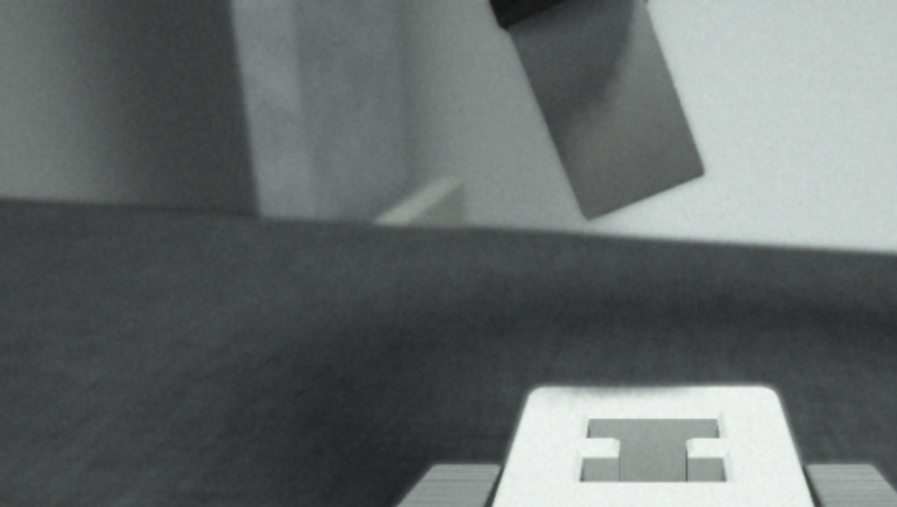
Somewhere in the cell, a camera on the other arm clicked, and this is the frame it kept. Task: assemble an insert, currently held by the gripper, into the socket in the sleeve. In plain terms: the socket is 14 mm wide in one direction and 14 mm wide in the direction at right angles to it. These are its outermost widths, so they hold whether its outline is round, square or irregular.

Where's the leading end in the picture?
(650, 197)
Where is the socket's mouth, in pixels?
(653, 443)
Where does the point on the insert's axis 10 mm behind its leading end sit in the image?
(613, 99)
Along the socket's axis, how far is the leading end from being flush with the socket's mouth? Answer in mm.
22.8 mm
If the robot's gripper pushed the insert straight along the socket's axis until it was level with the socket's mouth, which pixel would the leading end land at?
(650, 402)
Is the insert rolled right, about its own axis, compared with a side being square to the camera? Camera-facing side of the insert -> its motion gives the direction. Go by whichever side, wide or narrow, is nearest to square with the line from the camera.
No
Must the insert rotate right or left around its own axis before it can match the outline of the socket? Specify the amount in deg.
Right, 3°
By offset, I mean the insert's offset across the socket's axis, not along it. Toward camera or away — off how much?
9.8 mm away from the camera.
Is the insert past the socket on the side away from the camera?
Yes
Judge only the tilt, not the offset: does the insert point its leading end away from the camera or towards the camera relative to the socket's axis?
Towards
